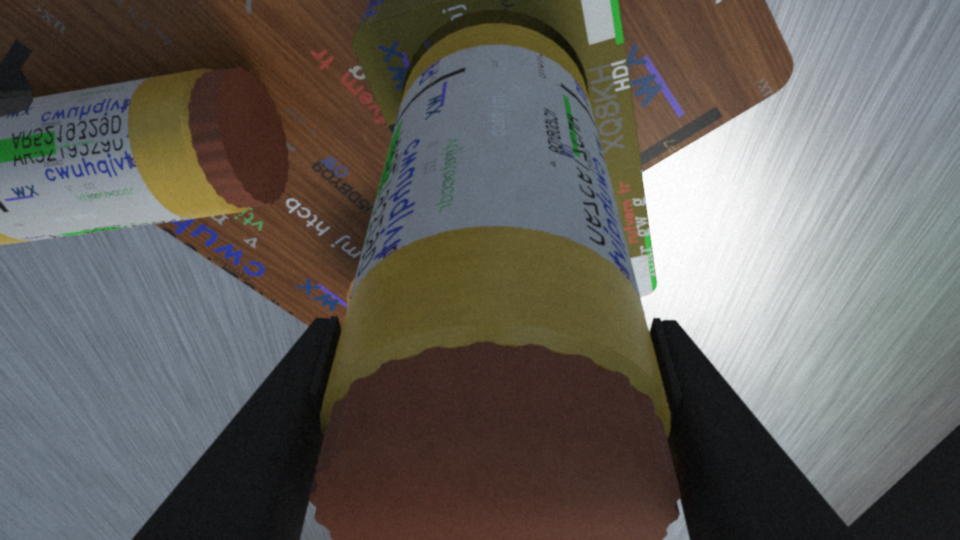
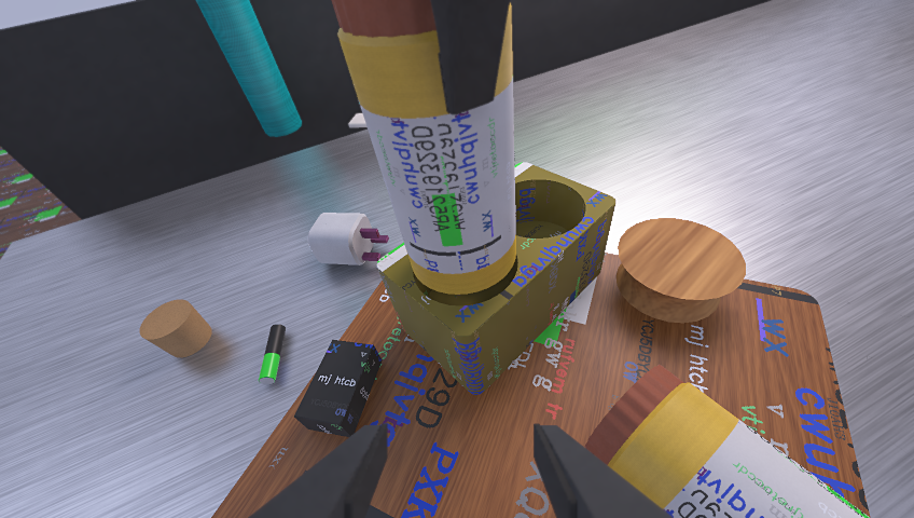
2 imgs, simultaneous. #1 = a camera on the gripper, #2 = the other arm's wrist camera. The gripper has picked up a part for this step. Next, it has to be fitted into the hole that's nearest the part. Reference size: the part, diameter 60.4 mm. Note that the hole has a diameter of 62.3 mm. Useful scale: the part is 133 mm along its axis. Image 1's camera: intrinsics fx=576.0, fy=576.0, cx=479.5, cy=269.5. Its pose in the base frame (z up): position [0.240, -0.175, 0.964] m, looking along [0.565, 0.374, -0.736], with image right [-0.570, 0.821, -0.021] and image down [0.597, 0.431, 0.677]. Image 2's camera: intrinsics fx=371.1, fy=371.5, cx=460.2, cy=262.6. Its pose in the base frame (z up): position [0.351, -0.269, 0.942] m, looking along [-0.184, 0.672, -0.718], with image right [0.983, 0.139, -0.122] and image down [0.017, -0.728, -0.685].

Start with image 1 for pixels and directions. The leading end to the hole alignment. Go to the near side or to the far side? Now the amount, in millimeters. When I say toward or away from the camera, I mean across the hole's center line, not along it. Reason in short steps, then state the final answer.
Image 1: leading end at (495, 115), hole at (495, 106)
Image 2: leading end at (463, 255), hole at (464, 263)
Let g be the gap along the axis, d the offset away from image 1's camera, and s the offset to the right in image 1
s ≈ 0.0 mm
In image 1 it looks 3.0 mm out along the axis: 0.45 g + 0.89 d = 3.0
In image 2 it looks 4.6 mm out along the axis: 0.69 g + 0.26 d + 0.67 s = 4.6
Solving: g = 6.7 mm, d = 0.0 mm
=> 0.0 mm
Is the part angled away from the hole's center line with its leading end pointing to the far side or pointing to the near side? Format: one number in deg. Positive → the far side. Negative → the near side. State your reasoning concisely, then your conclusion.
If it were straight, the part would be seen about 28° from end-on
It's seen about 28° from end-on
Its rear end leans 28 - 28 = 0°
=> 0
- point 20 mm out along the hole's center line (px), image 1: (494, 136)
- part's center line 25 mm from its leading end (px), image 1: (494, 156)
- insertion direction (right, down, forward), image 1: [0.02, -0.68, 0.74]
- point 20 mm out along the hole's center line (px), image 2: (460, 238)
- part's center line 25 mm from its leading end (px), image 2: (457, 222)
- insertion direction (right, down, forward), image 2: [0.12, 0.69, 0.72]
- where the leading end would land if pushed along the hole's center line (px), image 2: (464, 263)
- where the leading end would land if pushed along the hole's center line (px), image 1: (495, 106)
